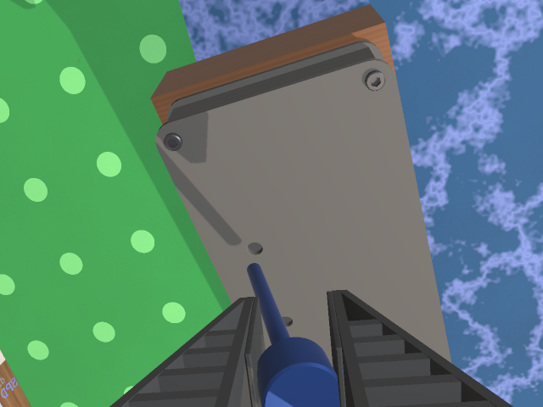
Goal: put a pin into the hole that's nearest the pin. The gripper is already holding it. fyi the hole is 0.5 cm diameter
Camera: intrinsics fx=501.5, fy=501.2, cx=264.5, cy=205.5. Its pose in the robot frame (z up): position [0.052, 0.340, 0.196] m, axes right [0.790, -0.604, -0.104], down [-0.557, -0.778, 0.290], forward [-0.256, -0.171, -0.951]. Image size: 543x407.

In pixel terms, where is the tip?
[254, 269]

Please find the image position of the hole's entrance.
[254, 248]

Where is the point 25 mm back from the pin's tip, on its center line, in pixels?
[266, 302]

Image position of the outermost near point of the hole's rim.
[255, 242]

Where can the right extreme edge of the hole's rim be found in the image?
[262, 249]

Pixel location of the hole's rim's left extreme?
[247, 248]

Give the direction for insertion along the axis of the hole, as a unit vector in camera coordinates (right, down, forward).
[0.02, -0.53, 0.85]

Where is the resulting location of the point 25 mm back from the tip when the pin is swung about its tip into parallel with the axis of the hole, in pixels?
[250, 329]

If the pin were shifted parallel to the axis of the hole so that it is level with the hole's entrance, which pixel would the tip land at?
[255, 251]

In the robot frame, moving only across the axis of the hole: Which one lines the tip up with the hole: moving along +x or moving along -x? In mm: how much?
0.5 mm +x

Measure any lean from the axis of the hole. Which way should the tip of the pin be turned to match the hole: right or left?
Right

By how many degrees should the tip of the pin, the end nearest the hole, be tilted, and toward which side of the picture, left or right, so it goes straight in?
9° to the right

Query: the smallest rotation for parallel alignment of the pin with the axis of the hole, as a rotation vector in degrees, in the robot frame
[9, -19, -4]

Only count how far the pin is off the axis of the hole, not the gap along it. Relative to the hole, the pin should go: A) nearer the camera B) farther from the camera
A

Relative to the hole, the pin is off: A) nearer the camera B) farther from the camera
B

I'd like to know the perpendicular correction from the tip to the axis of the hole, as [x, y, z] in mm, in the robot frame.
[0.5, 0.8, 0.3]

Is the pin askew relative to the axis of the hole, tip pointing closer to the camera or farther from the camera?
farther

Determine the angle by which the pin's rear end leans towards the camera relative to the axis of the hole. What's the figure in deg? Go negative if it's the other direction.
20

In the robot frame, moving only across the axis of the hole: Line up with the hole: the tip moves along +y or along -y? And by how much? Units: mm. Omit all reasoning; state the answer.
0.8 mm +y
